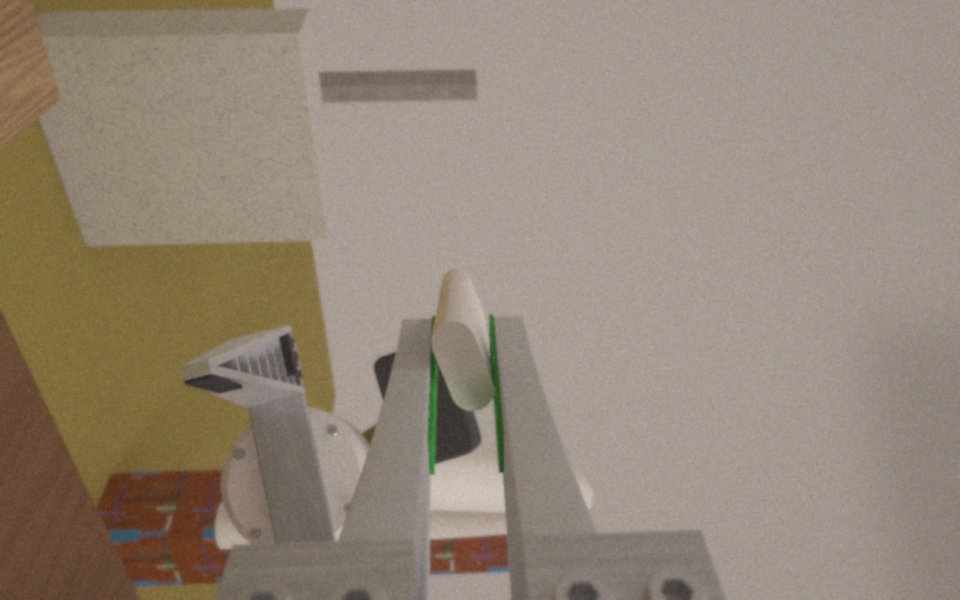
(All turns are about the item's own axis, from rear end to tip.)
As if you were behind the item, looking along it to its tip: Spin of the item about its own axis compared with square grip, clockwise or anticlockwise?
Anticlockwise

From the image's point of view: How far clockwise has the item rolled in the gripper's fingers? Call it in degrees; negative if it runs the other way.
-20

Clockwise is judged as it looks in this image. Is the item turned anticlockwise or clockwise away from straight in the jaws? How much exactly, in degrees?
Anticlockwise, 20 deg
